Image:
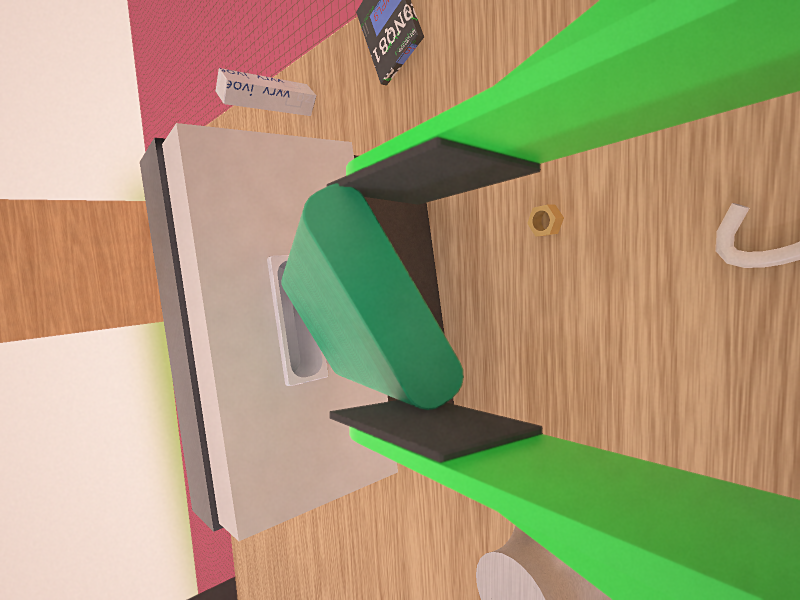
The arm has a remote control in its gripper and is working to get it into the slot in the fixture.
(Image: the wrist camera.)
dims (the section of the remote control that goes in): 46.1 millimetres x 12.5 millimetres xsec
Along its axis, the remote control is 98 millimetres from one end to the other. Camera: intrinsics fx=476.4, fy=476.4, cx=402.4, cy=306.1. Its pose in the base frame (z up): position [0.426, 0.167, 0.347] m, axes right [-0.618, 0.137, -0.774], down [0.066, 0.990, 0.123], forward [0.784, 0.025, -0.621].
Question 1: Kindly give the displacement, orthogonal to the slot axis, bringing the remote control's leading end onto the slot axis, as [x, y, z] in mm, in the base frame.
[0.0, -2.1, 1.1]
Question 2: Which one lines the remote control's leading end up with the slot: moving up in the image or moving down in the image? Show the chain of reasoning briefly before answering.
Tip at [322, 321], slot at [300, 318]
Gap along the axis ≈ 15.8 mm
Pushed straight in, it lands at [303, 322]
Its miss has a component of 4.9 px down in the image
Scale that way ≈ 2.45 px/mm
Offset = 4.9 / 2.45 = 2.0 mm
=> up
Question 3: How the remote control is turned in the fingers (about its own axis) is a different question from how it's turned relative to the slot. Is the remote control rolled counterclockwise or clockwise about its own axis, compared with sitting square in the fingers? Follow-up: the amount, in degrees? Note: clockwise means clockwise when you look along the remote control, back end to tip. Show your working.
Across its tip, its midline runs from [290, 269] to [353, 372]
Square in the fingers, that would run from [321, 261] to [323, 382]
So it's rolled about 30° counterclockwise
=> 30° counterclockwise
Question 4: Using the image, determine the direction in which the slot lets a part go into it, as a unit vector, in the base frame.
[1.00, 0.00, 0.00]
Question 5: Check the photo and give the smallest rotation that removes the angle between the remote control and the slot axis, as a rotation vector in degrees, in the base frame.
[0, -21, -4]
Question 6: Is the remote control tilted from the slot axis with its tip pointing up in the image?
no
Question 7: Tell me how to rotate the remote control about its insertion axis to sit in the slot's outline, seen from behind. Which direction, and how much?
Clockwise, 22 degrees
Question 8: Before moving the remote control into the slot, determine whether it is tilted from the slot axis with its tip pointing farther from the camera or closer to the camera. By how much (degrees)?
22° farther
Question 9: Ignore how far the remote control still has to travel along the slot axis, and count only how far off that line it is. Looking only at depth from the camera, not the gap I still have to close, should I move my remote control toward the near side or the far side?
Toward the near side.
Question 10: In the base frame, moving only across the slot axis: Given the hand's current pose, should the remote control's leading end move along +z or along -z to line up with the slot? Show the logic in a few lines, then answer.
Move down in the image ≈ -2.0 mm, along [0.00, 1.00, 0.06]
Move farther from the camera ≈ -1.2 mm, along [0.00, 0.06, -1.00]
z: -2.0 × 0.06 + -1.2 × -1.0 = 1.1 mm
=> +z
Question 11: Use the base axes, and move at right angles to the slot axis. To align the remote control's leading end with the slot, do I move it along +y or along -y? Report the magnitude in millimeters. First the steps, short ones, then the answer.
Move down in the image ≈ -2.0 mm, along [0.00, 1.00, 0.06]
Move farther from the camera ≈ -1.2 mm, along [0.00, 0.06, -1.00]
y: -2.0 × 1.0 + -1.2 × 0.06 = -2.1 mm
=> 2.1 mm -y
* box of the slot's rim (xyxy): [277, 259, 322, 377]
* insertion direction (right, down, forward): [-0.62, 0.07, 0.78]
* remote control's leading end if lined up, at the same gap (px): [319, 316]
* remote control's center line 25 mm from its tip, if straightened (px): [358, 318]
